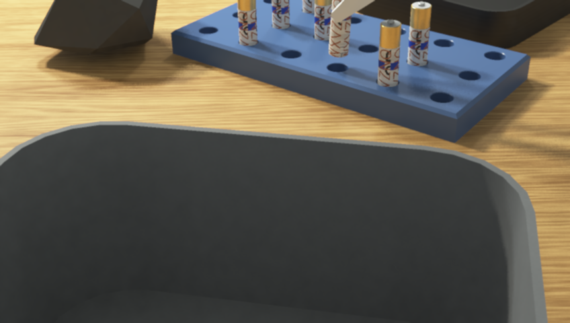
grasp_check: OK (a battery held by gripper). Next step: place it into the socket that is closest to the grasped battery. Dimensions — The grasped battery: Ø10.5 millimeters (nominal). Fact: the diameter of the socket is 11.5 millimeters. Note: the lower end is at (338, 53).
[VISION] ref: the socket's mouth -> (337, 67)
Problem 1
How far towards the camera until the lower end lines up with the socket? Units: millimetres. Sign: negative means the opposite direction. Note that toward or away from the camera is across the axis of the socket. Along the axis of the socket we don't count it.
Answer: 0
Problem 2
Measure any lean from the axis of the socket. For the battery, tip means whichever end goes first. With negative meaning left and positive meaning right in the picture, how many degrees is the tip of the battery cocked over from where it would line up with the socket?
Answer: -3.2°
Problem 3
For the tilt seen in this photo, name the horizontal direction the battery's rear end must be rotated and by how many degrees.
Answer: Left, 3.2°
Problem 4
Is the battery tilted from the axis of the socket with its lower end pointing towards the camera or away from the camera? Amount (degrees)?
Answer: away, 0.5°
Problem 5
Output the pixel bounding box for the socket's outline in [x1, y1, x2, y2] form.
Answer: [327, 63, 348, 71]
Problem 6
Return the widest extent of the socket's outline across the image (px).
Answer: 21 px
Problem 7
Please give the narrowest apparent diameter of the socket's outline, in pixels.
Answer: 9 px
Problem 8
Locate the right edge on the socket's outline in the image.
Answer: (348, 67)
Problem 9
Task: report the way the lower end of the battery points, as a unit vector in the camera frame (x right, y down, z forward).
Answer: [-0.04, 0.85, 0.53]
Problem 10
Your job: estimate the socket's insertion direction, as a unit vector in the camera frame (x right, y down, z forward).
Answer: [0.02, 0.85, 0.52]
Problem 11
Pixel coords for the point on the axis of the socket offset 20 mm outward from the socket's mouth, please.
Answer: (338, 32)
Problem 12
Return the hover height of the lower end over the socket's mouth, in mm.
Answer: 8 mm
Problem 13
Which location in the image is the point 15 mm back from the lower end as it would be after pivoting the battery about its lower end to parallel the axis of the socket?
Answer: (338, 27)
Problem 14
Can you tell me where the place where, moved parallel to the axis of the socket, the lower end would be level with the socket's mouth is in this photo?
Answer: (338, 67)
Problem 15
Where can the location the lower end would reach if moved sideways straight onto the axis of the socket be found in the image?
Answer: (338, 53)
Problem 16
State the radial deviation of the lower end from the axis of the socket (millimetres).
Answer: 0 mm
